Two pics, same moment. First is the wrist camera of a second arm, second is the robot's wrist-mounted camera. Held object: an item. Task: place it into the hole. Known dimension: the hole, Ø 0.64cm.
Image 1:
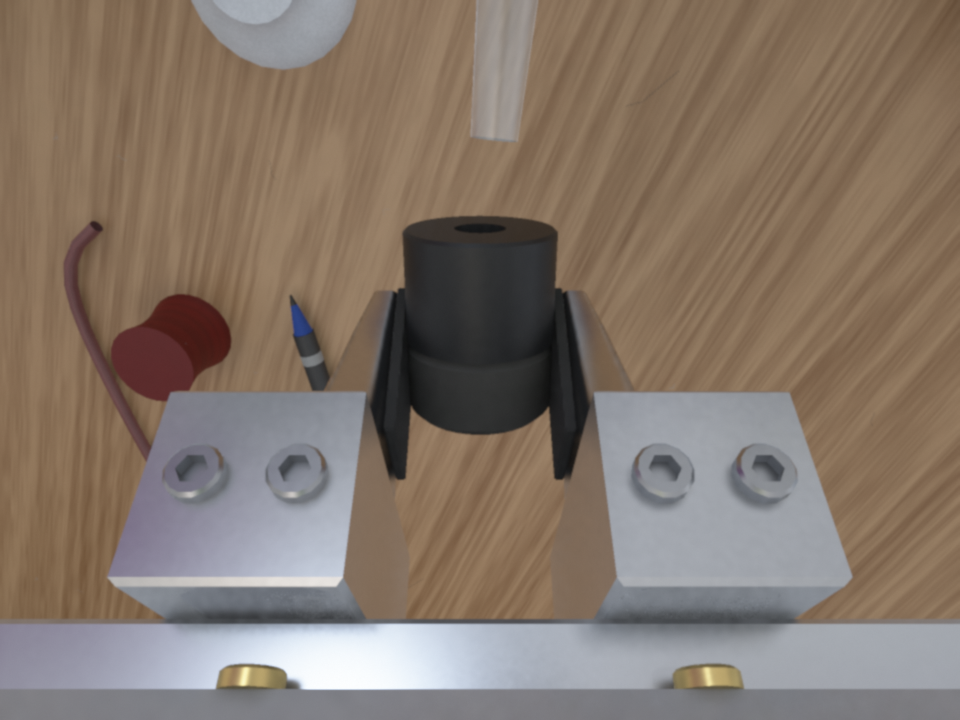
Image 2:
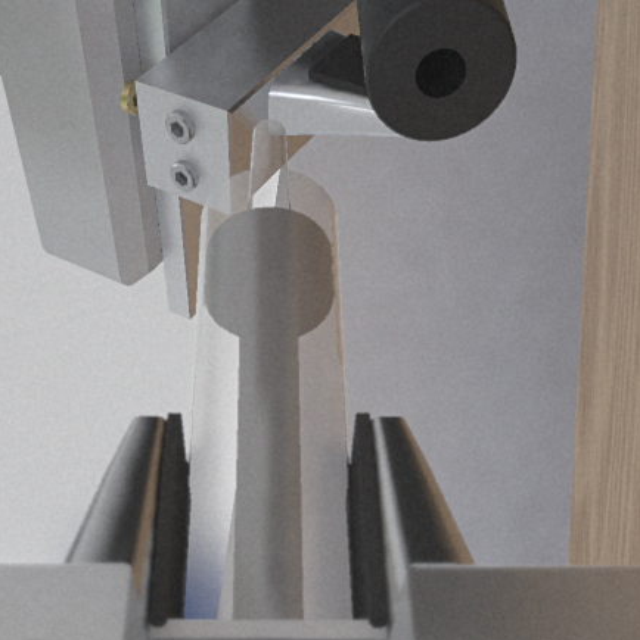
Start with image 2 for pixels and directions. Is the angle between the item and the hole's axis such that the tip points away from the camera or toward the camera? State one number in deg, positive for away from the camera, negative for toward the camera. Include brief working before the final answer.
Tip at (269, 133)
50 mm back along its center line: (268, 476)
If it were straight, that would be at (268, 446)
The difference has a component of 32.4 px away from the camera
At about 7.21 px/mm, that's 32.4 / 7.21 = 4.5 mm
Its back end leans asin(4.5 / 50) = 5° that way, so its tip points toward the camera
Answer: -5
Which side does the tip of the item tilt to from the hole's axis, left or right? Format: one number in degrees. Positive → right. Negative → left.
1
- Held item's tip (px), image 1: (494, 139)
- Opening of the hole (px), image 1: (480, 228)
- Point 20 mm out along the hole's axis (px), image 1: (480, 42)
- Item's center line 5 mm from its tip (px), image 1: (500, 72)
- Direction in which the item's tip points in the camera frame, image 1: [-0.09, 0.91, 0.40]
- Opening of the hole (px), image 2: (440, 73)
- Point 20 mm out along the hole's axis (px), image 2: (459, 165)
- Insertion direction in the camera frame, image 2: [0.01, -0.82, 0.57]
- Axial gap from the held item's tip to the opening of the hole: 11.3 mm
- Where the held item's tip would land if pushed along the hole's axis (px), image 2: (269, 83)
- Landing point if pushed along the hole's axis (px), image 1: (492, 272)
